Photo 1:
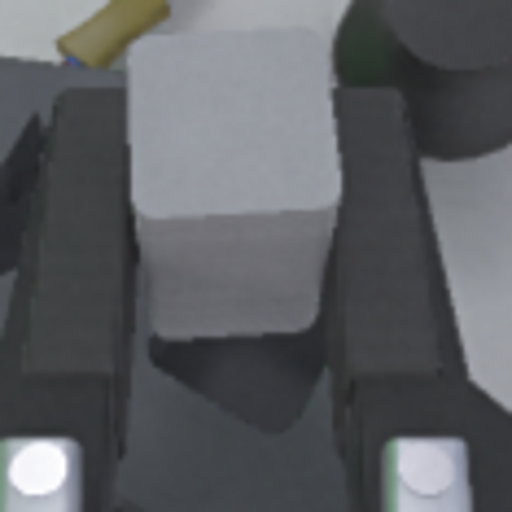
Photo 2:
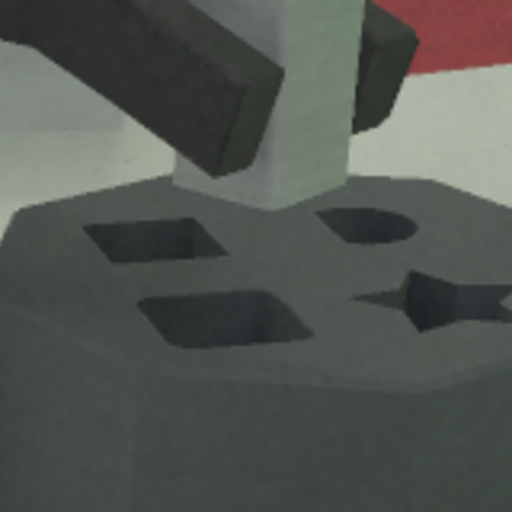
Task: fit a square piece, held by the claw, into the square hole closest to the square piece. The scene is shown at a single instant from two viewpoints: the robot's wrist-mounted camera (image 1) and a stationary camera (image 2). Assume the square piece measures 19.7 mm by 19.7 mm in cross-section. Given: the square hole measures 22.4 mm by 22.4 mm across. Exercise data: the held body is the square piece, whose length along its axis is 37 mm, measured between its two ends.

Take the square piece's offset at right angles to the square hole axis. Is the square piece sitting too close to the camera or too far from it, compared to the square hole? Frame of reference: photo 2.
Too far

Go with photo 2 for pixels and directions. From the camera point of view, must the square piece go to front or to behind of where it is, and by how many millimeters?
To front, 0.9 mm

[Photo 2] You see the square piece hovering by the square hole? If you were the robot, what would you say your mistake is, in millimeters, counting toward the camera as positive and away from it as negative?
-0.9 mm

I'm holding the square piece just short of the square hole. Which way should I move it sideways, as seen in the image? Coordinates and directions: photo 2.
Left.

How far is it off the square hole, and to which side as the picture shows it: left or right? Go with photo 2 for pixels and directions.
3.6 mm to the right
